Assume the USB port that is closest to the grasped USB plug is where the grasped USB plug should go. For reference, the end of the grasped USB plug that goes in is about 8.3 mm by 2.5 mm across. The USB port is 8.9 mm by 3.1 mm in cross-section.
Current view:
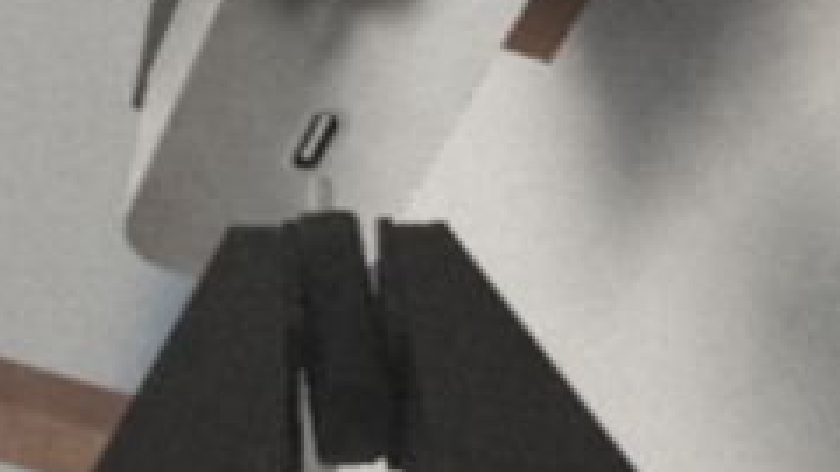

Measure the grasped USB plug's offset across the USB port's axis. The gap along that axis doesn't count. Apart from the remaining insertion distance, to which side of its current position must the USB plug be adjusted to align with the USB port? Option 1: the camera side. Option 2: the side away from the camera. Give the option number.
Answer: 2
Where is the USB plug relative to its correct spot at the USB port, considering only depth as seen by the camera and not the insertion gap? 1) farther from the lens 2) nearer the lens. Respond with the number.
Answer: 2
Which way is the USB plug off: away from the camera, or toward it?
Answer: toward
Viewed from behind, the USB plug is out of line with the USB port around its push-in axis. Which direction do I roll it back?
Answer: Clockwise
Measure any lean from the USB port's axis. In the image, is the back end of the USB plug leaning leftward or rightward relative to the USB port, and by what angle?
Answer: Rightward, 6°
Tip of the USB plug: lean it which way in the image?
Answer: Right
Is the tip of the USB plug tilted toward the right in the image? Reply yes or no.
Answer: no
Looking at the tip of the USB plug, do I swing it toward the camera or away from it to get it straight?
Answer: Toward
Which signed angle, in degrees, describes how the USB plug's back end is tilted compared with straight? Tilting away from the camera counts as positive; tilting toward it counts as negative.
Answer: -6°
